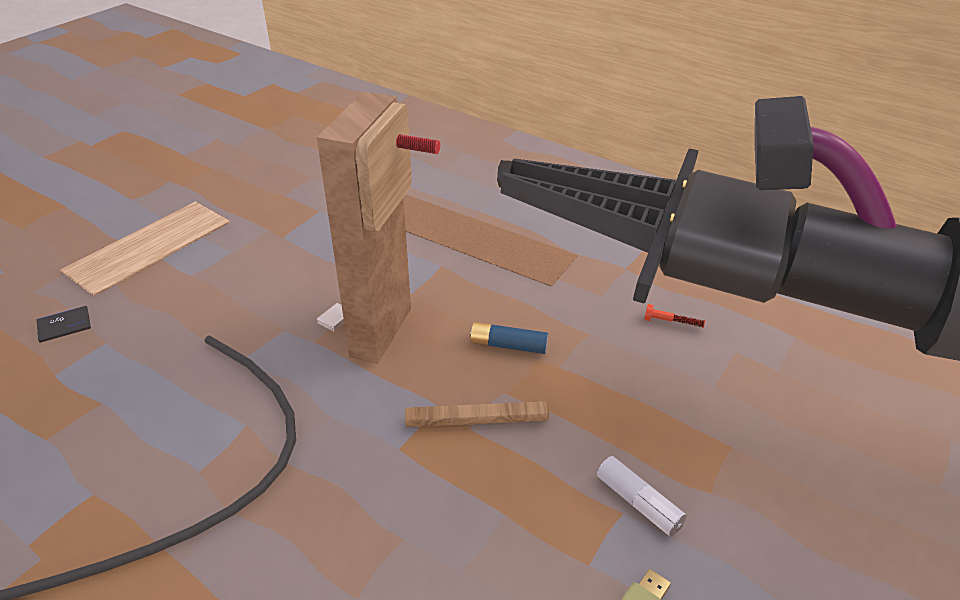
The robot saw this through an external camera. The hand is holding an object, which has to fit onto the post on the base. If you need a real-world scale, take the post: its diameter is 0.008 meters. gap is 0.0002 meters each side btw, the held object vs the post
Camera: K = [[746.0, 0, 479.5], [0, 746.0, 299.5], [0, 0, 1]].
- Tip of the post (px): [438, 147]
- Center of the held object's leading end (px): [499, 173]
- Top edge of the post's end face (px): [439, 140]
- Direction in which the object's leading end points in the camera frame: [-0.97, -0.11, 0.20]
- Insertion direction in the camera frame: [-0.95, -0.20, 0.23]
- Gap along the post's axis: 36.0 mm
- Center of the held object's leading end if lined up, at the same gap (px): [500, 157]
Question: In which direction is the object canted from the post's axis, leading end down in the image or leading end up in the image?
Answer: Down
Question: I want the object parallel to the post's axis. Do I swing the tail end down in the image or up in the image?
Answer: Down
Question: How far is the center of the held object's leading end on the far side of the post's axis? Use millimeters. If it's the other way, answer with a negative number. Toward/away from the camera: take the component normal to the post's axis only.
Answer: 4.8
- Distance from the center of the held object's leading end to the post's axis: 9.7 mm
